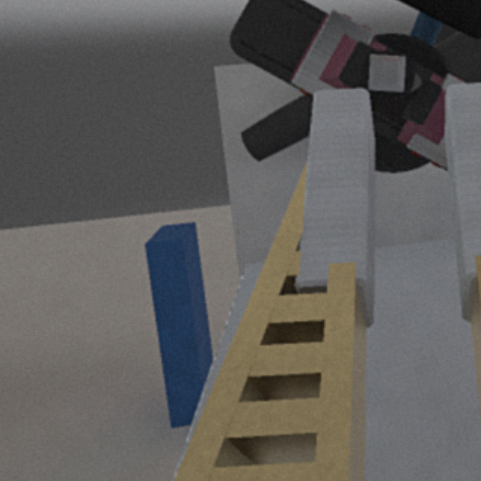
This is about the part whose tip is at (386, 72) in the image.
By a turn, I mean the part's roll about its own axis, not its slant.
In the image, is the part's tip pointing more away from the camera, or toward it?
toward
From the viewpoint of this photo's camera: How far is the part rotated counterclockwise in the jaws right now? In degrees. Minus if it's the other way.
25
